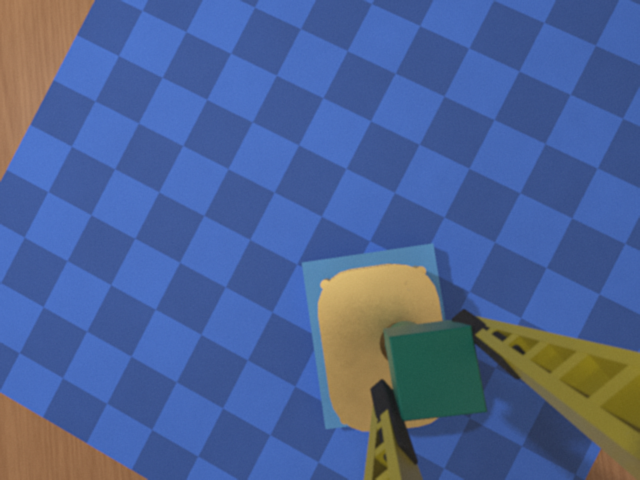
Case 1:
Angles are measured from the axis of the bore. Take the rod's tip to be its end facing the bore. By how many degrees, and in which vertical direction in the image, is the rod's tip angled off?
5° down
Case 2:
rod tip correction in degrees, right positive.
-2
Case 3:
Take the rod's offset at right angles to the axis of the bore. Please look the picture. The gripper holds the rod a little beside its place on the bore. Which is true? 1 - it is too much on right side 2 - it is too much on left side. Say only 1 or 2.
1
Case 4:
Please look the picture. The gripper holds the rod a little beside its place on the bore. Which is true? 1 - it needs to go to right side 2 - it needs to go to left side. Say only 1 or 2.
2
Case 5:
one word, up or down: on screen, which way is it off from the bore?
up
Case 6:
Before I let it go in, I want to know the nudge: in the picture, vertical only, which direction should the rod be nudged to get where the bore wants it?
Down
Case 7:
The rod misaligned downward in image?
No
